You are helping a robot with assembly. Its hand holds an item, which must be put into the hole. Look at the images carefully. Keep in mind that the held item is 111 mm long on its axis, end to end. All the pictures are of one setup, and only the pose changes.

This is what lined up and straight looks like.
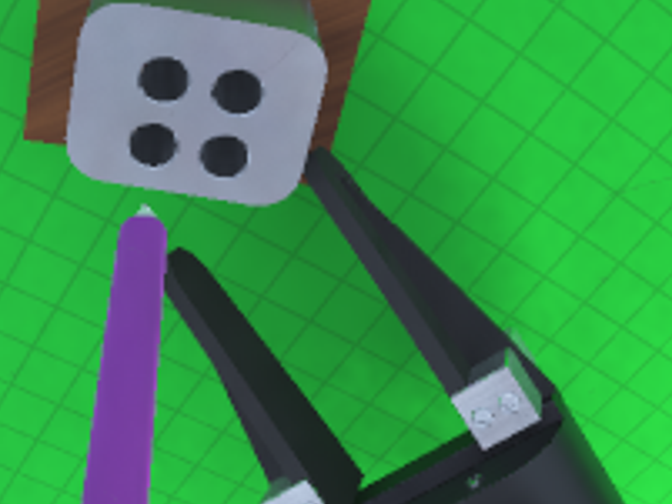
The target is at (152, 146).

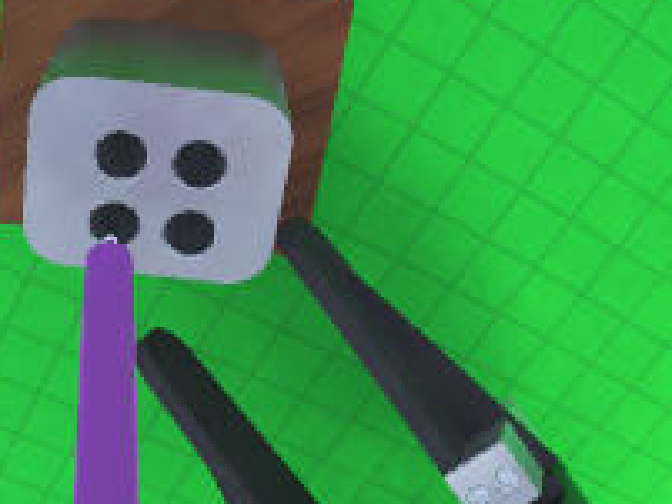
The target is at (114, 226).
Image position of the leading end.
(109, 235)
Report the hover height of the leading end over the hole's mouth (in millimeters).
8.2

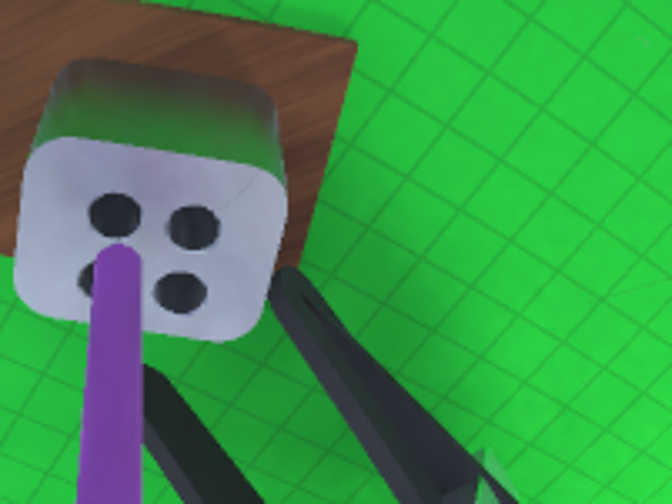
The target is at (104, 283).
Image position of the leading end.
(119, 238)
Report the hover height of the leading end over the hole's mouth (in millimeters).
0.2

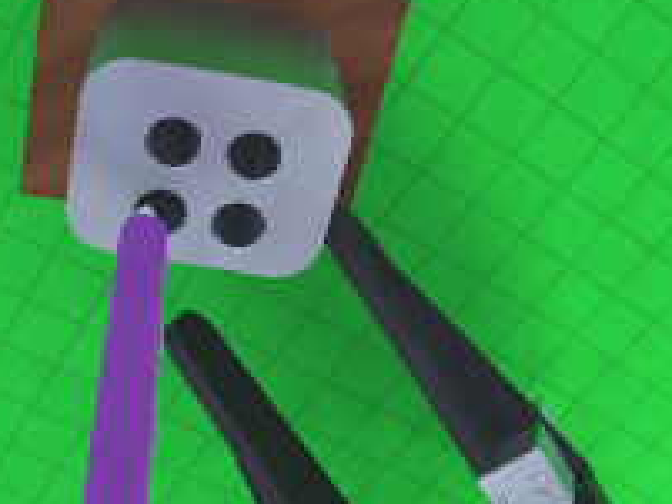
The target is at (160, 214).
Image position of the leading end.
(147, 205)
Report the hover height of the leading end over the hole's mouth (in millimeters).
1.8

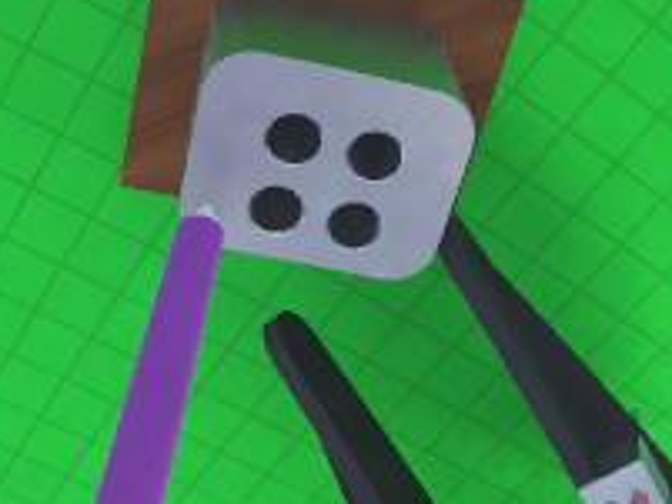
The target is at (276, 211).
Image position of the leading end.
(207, 205)
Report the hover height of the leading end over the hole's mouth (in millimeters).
0.2
